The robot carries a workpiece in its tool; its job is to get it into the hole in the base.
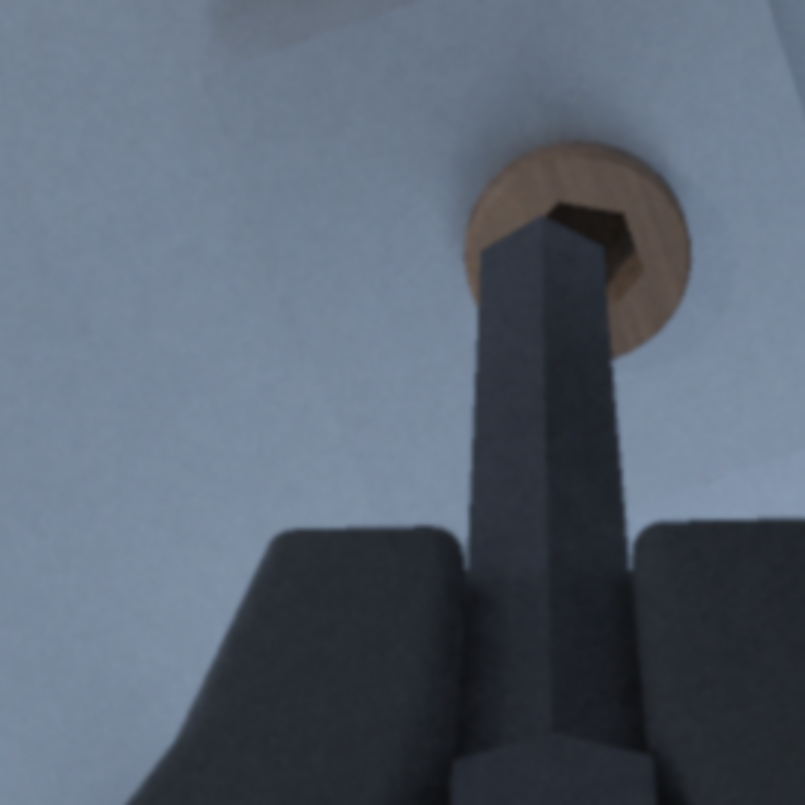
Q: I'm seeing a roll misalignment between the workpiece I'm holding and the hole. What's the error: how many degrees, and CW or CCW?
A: 18° CW
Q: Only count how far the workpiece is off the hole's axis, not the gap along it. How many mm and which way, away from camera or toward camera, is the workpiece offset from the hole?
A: 3.8 mm toward the camera.
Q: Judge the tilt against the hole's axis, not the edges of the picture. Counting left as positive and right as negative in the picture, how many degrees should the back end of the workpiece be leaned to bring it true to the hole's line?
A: -3°
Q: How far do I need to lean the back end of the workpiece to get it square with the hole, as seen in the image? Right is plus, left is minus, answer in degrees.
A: 3°
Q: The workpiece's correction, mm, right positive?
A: 2.3 mm
